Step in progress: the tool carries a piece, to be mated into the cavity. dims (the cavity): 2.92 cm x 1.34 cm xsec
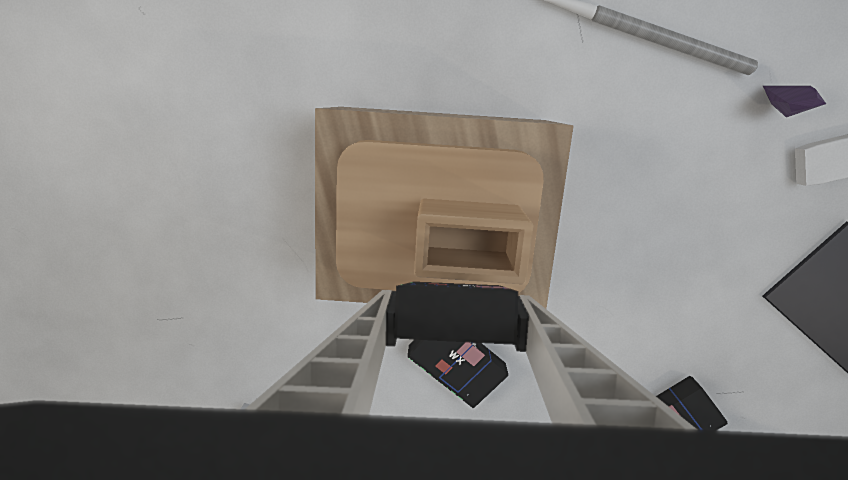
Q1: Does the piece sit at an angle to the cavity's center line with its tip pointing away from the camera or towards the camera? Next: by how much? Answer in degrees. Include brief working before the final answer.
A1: Tip at [455, 301]
30 mm back along its center line: [455, 309]
If it were straight, that would be at [459, 348]
The difference has a component of 35.9 px towards the camera
At about 3.46 px/mm, that's 35.9 / 3.46 = 10.4 mm
Its back end leans asin(10.4 / 30) = 20° that way, so its tip points away from the camera
Answer: 20° away

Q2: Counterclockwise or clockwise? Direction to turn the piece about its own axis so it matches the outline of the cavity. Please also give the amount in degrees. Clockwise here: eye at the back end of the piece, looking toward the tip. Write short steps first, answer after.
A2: Across its tip, its midline runs from [415, 299] to [496, 303]
Matched to the cavity, that would run from [415, 298] to [496, 305]
So it's rolled about 2° counterclockwise
Answer: 2° clockwise

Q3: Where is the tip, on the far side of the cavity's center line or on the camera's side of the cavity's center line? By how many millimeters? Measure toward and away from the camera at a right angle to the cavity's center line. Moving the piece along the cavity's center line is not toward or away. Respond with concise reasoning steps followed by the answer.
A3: Tip at [455, 301], cavity at [472, 250]
Gap along the axis ≈ 6.6 mm
Pushed straight in, it lands at [455, 293]
Its miss has a component of 40.9 px away from the camera
Scale that way ≈ 2.82 px/mm
Offset = 40.9 / 2.82 = 14.5 mm
Answer: 14.5 mm to the far side
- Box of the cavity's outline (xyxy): [427, 227, 519, 272]
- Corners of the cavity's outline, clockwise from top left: [429, 227], [519, 233], [514, 272], [427, 266]
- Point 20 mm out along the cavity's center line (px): [477, 271]
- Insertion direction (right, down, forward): [0.03, -0.28, 0.96]
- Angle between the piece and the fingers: 17°
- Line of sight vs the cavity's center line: 18°
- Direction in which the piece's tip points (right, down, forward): [0.07, 0.07, 1.00]
